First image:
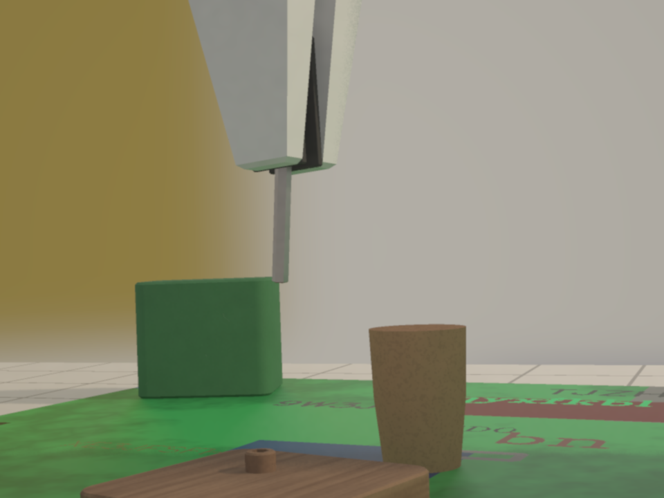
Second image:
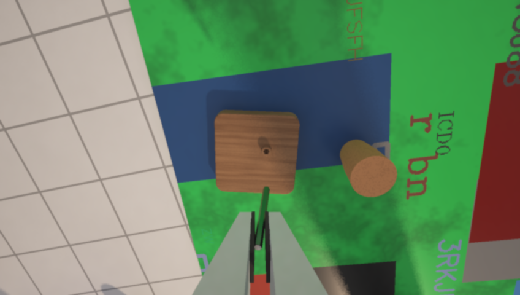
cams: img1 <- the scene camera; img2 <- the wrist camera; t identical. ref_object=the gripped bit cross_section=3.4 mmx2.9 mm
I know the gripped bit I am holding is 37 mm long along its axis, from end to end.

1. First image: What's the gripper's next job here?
Swing the gripped bit's rear end 3° left and 8° away from the camera, pivoting on its leading end. Shift the gripped bit 0.53 cm left and 0.34 cm away from the camera. Then guide it straight in.
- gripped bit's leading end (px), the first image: (280, 282)
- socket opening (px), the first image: (260, 450)
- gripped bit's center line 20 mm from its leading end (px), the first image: (282, 184)
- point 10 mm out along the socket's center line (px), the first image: (258, 402)
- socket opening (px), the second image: (266, 151)
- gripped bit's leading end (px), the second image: (266, 188)
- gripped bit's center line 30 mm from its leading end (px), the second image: (259, 233)
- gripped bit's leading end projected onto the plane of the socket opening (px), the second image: (267, 161)
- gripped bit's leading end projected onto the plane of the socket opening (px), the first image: (285, 452)
